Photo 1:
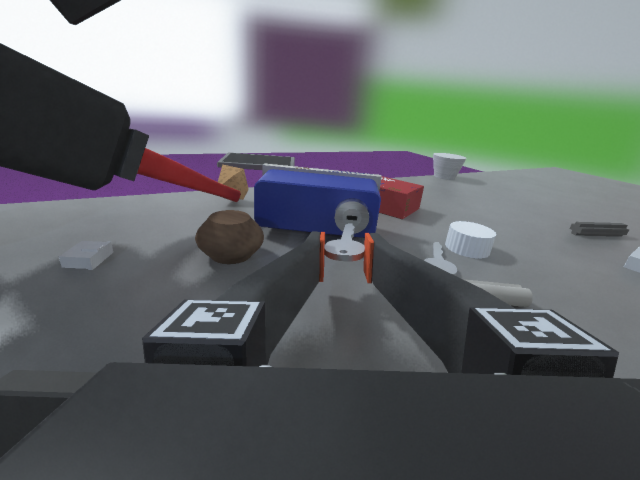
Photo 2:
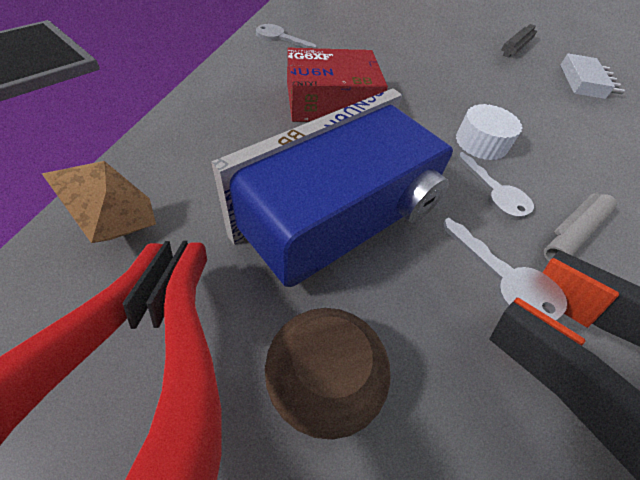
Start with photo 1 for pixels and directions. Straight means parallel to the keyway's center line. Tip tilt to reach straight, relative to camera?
3° toward the camera.

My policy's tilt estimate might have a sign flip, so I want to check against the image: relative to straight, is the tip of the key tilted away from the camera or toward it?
The tip is tilted away from the camera.

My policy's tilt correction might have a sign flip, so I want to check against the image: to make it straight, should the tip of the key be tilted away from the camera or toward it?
The tip should be tilted toward the camera.

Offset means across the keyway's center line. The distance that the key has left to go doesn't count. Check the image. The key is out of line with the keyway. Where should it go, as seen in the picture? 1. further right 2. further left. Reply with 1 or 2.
1

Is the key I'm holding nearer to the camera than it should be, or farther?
It's farther than it should be.

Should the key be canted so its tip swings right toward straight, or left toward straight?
Left

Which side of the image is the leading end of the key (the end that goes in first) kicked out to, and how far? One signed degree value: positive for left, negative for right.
-5°
